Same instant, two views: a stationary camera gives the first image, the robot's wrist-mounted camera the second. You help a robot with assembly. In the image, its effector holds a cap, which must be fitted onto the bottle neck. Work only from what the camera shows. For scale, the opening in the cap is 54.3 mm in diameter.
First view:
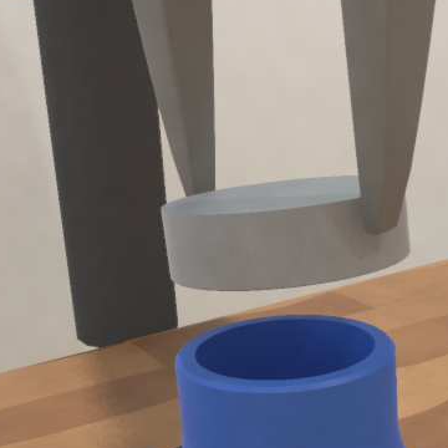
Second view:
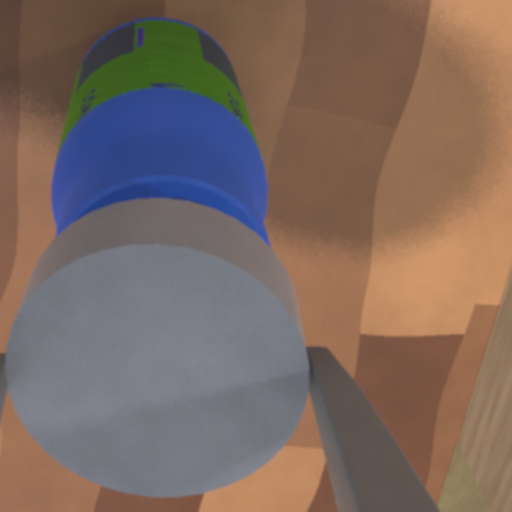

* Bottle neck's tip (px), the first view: (284, 346)
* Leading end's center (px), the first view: (290, 262)
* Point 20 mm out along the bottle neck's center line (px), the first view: (279, 267)
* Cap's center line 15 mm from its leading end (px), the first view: (283, 200)
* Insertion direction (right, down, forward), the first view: [0.06, 0.96, 0.28]
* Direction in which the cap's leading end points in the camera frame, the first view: [0.11, 0.97, 0.22]
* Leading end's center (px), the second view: (160, 319)
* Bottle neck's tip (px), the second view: (162, 278)
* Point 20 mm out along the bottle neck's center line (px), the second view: (164, 335)
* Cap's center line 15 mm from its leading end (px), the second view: (156, 371)
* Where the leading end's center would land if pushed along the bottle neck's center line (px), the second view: (159, 263)
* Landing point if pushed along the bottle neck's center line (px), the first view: (295, 341)
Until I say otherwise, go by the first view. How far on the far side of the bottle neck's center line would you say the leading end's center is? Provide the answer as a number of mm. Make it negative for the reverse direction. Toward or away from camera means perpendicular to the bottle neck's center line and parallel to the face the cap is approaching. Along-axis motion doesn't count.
3.3
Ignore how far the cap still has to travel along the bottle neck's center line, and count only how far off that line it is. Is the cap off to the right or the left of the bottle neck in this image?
The right
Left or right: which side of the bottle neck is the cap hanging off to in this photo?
right
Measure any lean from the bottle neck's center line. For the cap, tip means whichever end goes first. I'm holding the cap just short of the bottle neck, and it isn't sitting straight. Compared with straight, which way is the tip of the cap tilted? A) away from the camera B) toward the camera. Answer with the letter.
B
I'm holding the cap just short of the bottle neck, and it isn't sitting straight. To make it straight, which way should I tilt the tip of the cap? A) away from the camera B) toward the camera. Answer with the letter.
A
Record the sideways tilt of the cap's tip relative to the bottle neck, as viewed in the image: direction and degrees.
Right, 2.7°
